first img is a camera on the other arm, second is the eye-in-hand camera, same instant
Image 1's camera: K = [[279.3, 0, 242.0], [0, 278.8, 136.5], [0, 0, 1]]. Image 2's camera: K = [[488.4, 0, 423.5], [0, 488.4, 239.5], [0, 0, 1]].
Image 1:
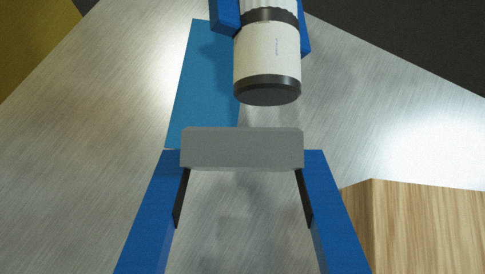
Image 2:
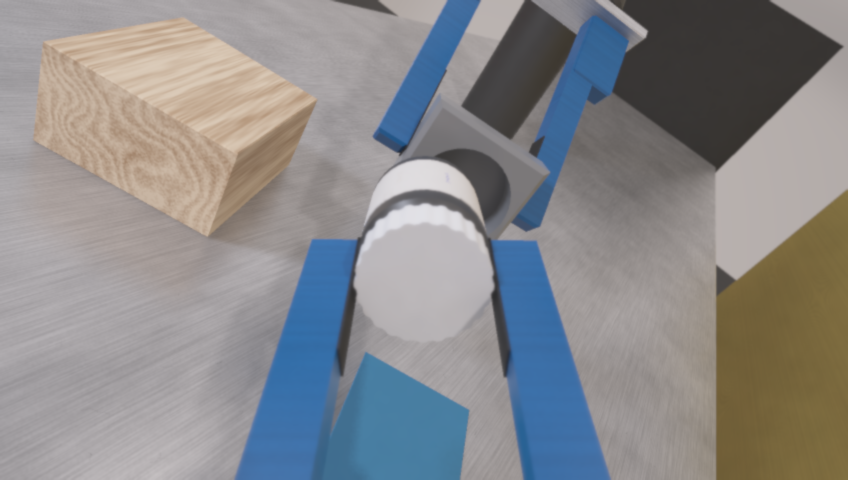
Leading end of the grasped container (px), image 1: (267, 98)
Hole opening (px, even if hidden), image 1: (239, 136)
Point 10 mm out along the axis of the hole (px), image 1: (239, 118)
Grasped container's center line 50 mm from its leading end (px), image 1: (266, 17)
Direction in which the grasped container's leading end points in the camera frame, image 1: [-0.01, 0.99, -0.16]
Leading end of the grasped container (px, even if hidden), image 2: (424, 205)
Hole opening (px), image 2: (460, 198)
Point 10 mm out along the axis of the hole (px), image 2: (461, 207)
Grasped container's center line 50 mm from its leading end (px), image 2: (424, 273)
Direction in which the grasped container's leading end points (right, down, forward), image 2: [0.00, -0.43, 0.90]
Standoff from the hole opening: 22 mm
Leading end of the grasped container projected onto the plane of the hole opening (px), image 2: (424, 185)
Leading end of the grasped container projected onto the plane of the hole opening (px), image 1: (267, 137)
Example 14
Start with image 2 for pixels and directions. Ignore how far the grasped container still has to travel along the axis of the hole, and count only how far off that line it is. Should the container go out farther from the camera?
Yes
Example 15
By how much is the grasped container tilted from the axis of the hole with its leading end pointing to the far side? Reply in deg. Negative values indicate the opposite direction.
-0.5
